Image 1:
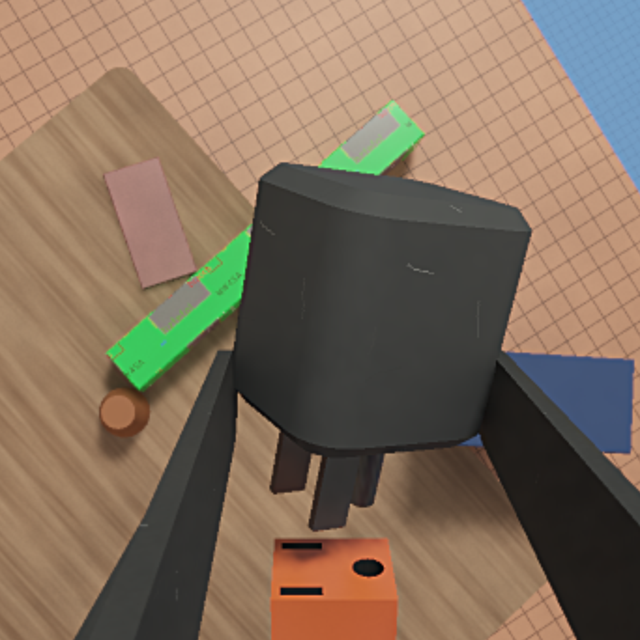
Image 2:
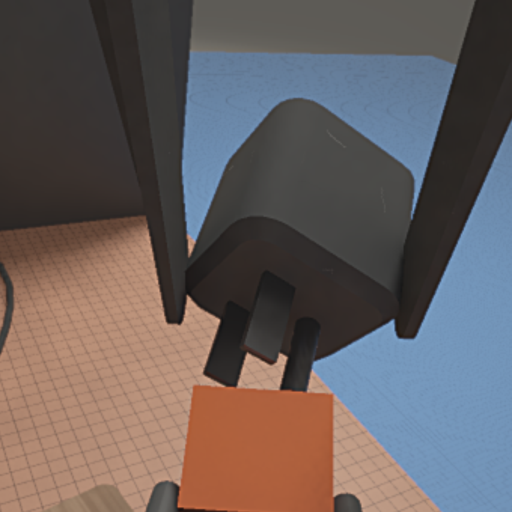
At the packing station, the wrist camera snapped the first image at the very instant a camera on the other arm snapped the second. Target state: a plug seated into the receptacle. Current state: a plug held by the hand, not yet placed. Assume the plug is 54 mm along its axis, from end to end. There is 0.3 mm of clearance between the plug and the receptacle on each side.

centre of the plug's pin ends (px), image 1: (331, 506)
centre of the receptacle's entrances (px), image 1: (332, 567)
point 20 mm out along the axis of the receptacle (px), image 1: (334, 460)
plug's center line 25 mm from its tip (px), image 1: (360, 367)
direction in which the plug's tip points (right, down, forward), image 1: [-0.17, 0.93, 0.32]
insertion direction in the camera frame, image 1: [0.00, 0.92, 0.38]
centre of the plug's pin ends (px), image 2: (263, 383)
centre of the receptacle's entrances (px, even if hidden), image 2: (261, 414)
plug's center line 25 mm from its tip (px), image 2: (292, 271)
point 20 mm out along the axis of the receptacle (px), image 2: (268, 304)
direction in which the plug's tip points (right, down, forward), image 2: [-0.23, 0.78, -0.58]
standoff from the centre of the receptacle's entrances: 8.1 mm
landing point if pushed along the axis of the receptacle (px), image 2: (260, 429)
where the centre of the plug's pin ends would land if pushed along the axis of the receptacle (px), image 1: (331, 547)
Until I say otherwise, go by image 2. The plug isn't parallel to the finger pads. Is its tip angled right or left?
left
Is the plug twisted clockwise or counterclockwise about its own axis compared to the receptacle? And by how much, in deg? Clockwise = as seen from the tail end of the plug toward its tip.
31 deg counterclockwise
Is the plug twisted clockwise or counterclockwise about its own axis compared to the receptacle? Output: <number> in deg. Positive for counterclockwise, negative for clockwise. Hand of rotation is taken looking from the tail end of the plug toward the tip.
31
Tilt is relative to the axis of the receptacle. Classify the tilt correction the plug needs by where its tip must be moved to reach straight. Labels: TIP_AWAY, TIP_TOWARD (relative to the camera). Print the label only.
TIP_AWAY
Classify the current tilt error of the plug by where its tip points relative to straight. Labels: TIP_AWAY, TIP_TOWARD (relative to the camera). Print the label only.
TIP_TOWARD
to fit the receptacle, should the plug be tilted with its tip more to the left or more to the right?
right
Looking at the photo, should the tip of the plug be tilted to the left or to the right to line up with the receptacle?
To the right.
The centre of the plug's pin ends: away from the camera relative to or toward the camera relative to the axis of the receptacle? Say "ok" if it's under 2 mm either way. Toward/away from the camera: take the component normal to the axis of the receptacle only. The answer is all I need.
away
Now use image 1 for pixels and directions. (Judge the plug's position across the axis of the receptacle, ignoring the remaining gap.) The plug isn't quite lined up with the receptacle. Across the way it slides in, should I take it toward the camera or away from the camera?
toward
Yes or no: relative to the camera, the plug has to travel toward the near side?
Yes
